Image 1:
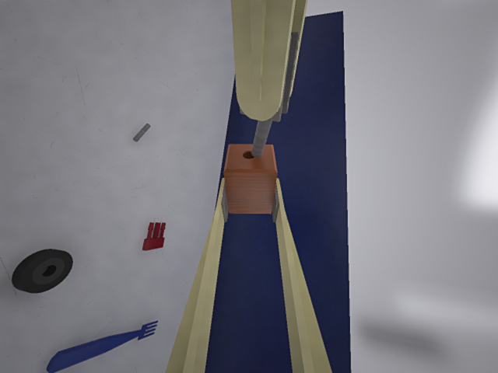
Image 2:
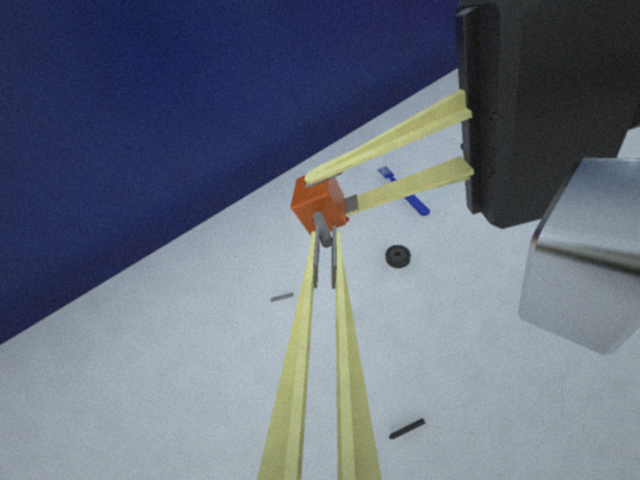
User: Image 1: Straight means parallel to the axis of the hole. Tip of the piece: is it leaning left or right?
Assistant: Left.
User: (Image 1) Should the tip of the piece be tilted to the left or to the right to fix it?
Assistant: The tip should be tilted to the right.
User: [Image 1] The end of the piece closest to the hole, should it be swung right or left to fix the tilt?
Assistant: It should be swung right.
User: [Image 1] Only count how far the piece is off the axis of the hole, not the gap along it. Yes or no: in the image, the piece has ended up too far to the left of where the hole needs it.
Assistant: No
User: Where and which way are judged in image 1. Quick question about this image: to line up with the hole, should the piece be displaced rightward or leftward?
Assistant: It should be displaced leftward.
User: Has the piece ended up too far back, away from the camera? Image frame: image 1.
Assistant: No
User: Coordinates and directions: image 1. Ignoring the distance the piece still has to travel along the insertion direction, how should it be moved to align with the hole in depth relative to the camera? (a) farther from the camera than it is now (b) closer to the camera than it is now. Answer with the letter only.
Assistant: a
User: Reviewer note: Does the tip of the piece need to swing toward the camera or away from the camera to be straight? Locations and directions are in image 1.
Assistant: The tip needs to swing 16° toward the camera.
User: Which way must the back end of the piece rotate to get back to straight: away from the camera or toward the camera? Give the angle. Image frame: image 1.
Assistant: Away from the camera, 16°
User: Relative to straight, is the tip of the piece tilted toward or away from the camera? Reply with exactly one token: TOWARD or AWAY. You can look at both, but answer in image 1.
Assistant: AWAY
